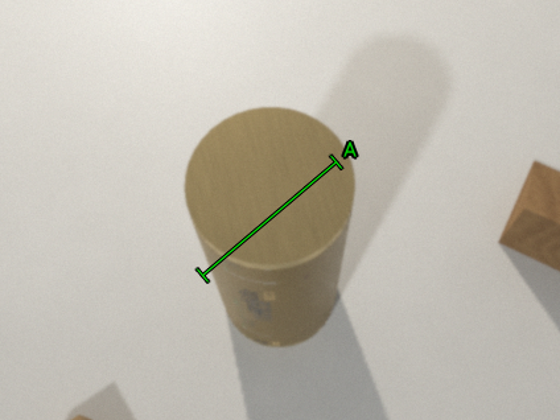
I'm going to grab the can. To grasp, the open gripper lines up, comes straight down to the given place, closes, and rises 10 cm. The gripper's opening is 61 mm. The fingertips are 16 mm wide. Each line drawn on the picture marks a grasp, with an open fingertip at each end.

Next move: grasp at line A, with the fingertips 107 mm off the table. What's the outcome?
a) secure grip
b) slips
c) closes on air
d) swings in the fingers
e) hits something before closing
a
